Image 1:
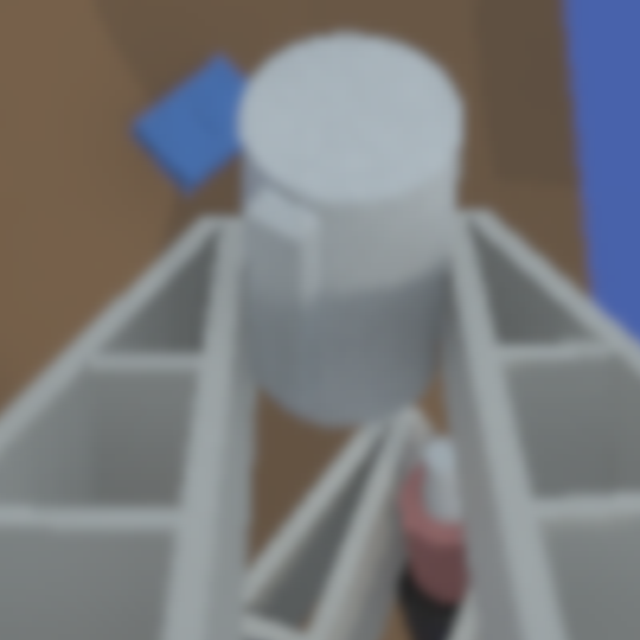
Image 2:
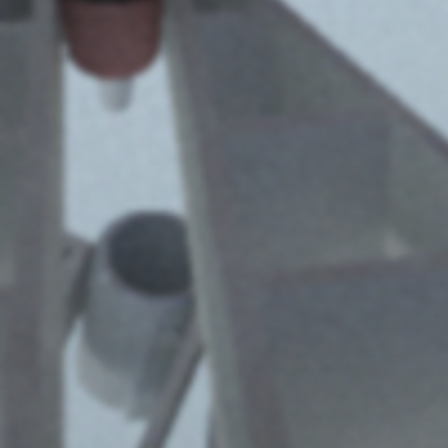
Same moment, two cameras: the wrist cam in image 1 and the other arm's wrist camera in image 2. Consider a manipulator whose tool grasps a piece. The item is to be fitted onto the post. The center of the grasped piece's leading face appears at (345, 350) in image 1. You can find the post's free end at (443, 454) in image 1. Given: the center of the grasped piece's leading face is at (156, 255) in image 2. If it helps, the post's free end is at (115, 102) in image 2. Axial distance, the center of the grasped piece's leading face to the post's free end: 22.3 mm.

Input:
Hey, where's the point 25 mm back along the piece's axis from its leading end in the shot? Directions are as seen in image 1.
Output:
(350, 147)

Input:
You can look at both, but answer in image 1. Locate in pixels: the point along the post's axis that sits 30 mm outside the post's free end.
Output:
(402, 260)

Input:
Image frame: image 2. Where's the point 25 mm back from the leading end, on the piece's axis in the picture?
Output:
(130, 355)

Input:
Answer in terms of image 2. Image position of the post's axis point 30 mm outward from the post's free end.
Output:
(123, 264)

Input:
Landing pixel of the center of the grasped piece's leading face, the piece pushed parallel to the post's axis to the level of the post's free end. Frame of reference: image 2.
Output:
(155, 131)

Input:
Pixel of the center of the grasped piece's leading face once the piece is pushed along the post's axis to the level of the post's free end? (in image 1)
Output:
(382, 484)

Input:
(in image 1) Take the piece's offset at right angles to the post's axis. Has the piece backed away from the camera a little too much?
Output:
No

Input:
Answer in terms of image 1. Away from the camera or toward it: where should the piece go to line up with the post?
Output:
Away from it

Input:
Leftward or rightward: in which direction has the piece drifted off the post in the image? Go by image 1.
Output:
Leftward

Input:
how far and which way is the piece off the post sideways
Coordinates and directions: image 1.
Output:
5.8 mm left

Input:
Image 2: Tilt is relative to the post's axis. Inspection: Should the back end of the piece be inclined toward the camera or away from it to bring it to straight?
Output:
The back end should be inclined 3° toward the camera.

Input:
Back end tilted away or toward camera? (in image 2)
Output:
away

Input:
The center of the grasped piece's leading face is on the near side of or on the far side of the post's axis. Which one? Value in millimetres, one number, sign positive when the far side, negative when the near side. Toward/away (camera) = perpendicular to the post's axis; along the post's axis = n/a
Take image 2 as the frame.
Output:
-4.4

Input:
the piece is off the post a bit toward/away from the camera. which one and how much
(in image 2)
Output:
toward, 4.4 mm
